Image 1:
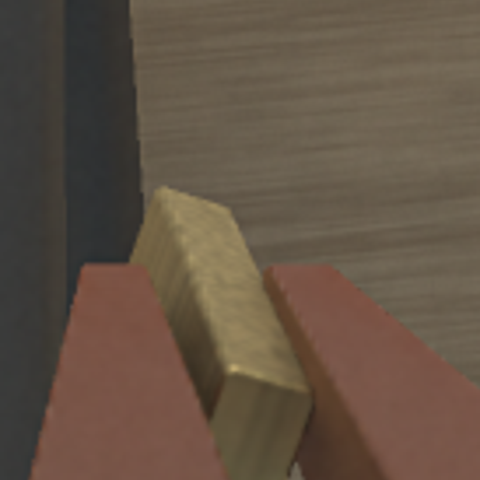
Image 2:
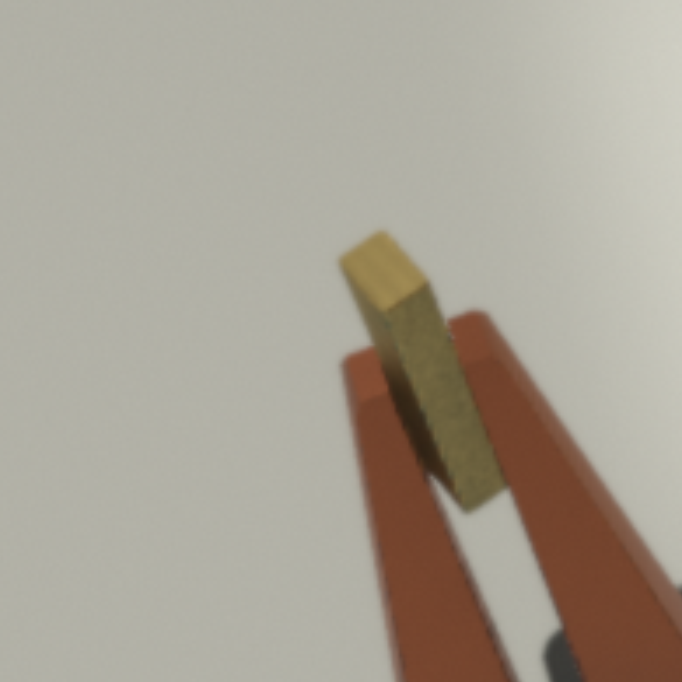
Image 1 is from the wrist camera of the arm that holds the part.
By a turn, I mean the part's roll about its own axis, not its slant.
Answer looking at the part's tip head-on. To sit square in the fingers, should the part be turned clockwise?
yes
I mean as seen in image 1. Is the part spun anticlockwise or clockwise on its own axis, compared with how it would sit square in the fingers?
clockwise
